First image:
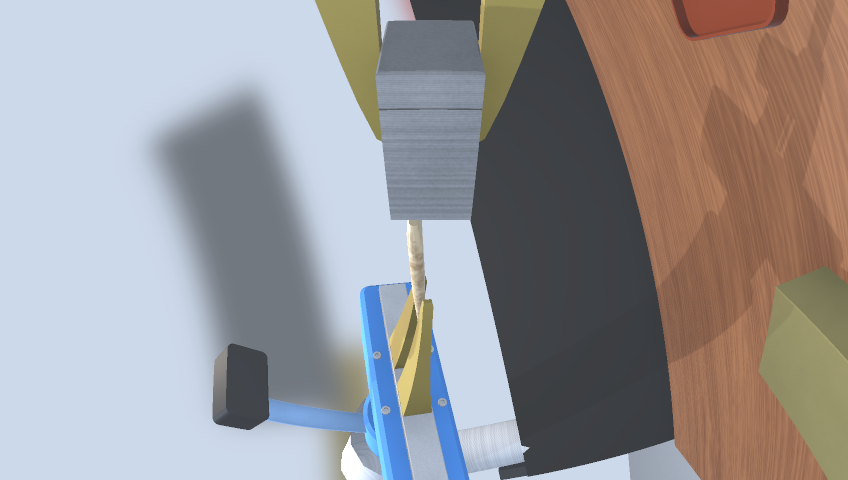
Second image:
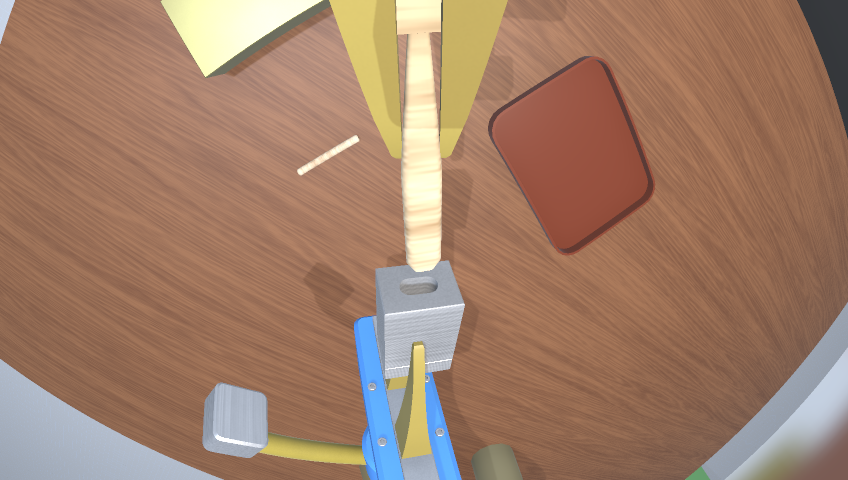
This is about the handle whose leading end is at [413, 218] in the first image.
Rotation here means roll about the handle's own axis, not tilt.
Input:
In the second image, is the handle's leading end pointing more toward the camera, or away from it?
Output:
away

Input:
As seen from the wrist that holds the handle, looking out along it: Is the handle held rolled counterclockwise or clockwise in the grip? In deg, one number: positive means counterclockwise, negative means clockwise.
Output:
12

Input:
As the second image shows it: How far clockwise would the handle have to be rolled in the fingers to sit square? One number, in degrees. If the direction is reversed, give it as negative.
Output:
12

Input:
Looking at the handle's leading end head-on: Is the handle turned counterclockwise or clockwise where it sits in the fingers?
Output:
clockwise
